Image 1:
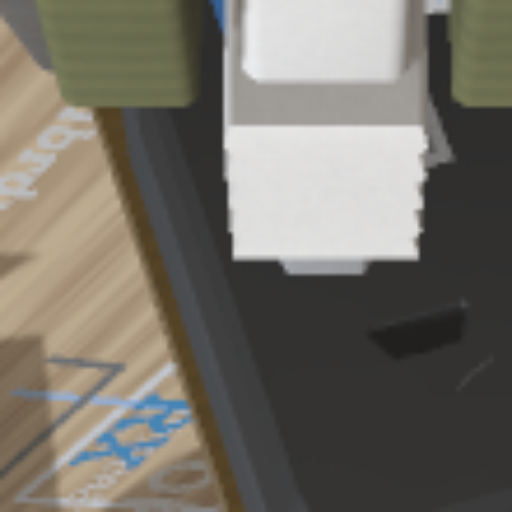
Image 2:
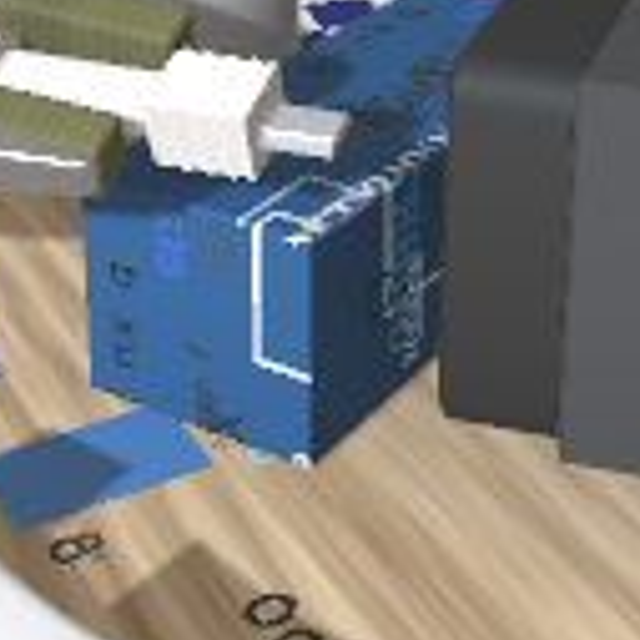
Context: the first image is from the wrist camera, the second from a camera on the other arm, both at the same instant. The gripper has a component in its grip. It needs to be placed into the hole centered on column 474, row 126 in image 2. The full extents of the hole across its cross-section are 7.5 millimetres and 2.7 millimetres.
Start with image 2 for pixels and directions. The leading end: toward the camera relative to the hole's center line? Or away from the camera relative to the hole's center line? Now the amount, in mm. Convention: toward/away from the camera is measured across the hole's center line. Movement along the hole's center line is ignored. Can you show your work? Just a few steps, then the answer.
Image 2: leading end at (341, 133), hole at (474, 126)
Image 1: leading end at (325, 259), hole at (422, 332)
Let g be the gap along the axis, d the offset away from image 2's camera, and s the offset downward in image 2
s ≈ 3.5 mm
In image 2 it looks 16.6 mm out along the axis: 0.97 g - 0.25 d = 16.6
In image 1 it looks 4.2 mm out along the axis: 0.45 g + 0.69 d + 0.56 s = 4.2
Solving: g = 15.4 mm, d = -6.8 mm
=> toward, 6.8 mm

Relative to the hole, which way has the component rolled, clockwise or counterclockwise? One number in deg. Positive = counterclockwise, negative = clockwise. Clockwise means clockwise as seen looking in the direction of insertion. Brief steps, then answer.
Across its leading end, its midline runs from (331, 152) to (351, 114)
Matched to the hole, that would run from (331, 145) to (351, 121)
So it's rolled about 18° clockwise
=> -18

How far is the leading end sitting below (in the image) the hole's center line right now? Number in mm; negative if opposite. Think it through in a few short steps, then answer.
Leading end at (341, 133), hole at (474, 126)
Gap along the axis ≈ 15.4 mm
Pushed straight in, it lands at (456, 151)
Its miss has a component of 27.2 px down in the image
Scale that way ≈ 7.82 px/mm
Offset = 27.2 / 7.82 = 3.5 mm
=> 3.5
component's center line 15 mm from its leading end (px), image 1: (325, 138)
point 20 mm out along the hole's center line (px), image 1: (435, 193)
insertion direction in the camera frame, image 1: [0.00, 0.31, 0.95]
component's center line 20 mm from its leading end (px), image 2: (195, 110)
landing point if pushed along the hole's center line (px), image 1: (325, 360)

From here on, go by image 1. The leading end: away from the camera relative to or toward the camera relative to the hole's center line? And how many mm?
toward, 2.7 mm
